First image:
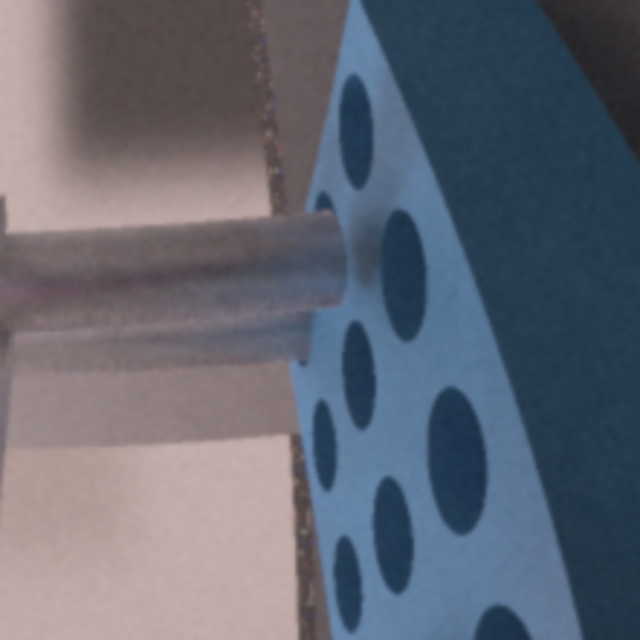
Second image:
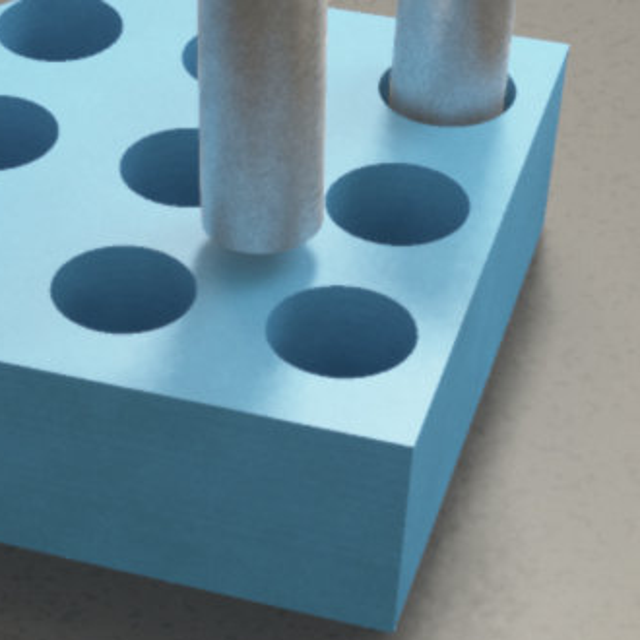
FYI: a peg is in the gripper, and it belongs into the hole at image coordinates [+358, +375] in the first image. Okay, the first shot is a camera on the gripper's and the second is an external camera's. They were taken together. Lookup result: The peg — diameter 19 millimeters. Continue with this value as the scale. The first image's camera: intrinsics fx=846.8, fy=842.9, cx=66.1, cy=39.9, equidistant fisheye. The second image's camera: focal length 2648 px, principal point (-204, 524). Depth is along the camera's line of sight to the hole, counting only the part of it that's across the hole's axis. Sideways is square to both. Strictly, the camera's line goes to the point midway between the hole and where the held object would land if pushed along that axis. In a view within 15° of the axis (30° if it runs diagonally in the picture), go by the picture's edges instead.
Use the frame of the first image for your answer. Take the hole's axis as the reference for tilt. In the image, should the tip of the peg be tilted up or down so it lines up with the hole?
down
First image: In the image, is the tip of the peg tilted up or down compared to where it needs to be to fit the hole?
up
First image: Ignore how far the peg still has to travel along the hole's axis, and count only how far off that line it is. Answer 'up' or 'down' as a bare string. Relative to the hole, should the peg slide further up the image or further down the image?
down
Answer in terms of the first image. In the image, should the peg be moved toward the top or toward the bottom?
Bottom
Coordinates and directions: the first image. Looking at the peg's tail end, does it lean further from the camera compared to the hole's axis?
No
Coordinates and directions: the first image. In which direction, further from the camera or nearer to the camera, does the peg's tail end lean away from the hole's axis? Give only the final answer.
Nearer
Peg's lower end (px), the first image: (331, 258)
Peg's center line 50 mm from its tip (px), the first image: (71, 280)
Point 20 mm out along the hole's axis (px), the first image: (259, 385)
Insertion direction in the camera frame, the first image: [1.00, -0.04, -0.03]
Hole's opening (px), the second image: (188, 167)
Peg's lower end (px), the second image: (262, 217)
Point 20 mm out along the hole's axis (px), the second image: (192, 62)
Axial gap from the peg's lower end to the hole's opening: 5.6 mm
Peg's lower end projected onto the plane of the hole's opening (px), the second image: (260, 246)
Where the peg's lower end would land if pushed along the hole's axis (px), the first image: (358, 256)
